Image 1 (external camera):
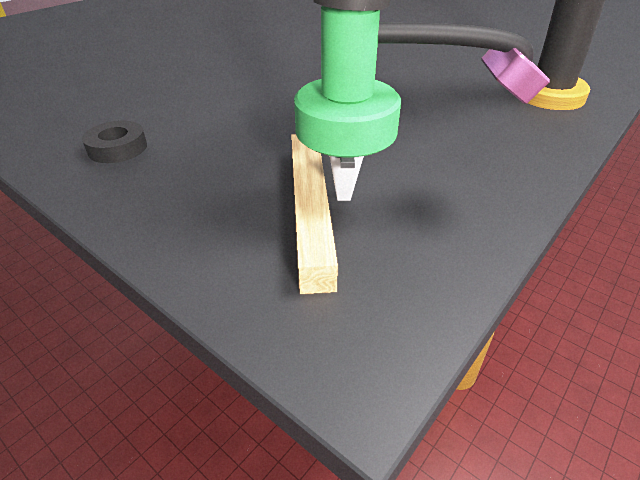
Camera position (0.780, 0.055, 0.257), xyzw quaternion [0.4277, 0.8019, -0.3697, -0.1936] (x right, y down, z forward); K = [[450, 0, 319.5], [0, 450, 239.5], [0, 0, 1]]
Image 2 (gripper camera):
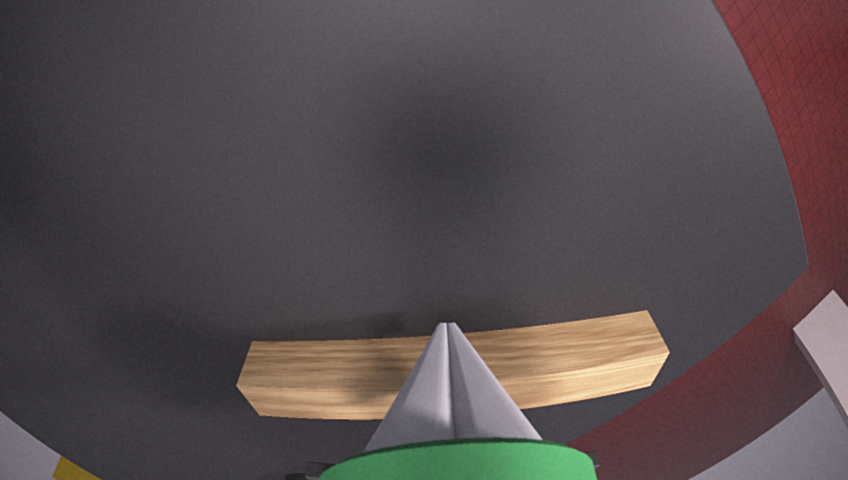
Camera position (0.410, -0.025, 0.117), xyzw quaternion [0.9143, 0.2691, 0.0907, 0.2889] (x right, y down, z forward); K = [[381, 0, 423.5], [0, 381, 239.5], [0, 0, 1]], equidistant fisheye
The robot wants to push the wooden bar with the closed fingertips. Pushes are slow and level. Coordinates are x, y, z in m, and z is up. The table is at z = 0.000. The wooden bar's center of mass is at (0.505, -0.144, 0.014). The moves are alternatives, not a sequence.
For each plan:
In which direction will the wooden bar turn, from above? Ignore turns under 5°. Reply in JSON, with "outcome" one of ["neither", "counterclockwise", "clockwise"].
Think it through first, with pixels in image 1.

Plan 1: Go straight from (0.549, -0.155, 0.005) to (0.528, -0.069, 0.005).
Center of mass: (310, 200)
Path: (271, 228) to (368, 251)
Looking along the push, its line passes 0.040 m right of the center of mass.
Pushing on the right turns it counterclockwise.
Answer: {"outcome": "counterclockwise"}

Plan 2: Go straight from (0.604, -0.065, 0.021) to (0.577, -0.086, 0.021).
Center of mass: (310, 200)
Path: (321, 297) to (317, 263)
Looking along the push, its line passes 0.001 m right of the center of mass.
That leaves almost no lever to turn it.
Answer: {"outcome": "neither"}
